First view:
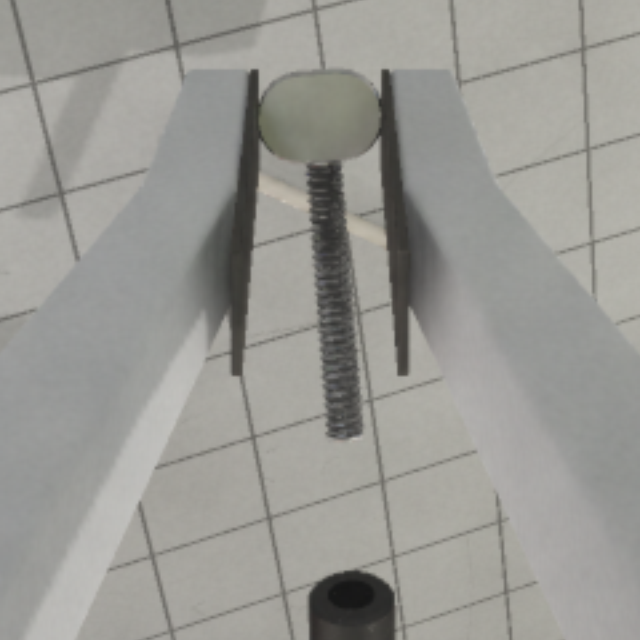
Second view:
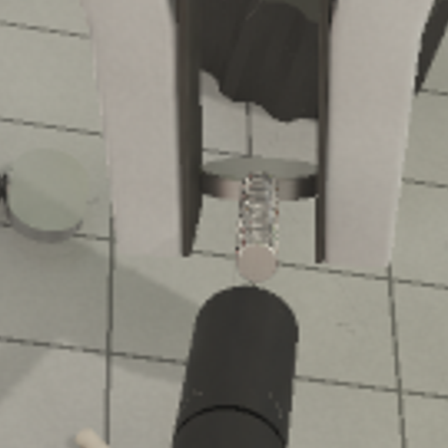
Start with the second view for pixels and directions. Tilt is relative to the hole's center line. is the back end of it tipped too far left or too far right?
left
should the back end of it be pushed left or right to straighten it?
right
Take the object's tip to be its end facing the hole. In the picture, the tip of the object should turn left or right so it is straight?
left
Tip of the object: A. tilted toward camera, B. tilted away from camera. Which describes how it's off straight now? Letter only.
A
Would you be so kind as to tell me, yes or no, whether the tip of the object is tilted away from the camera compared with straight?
No
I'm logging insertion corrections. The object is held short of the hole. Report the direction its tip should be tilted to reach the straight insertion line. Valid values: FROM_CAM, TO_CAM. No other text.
FROM_CAM
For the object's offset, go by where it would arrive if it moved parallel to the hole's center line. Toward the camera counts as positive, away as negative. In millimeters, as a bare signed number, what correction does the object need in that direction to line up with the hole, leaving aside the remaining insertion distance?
1.5
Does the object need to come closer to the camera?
Yes.
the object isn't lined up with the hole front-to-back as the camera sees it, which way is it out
back, away from the camera
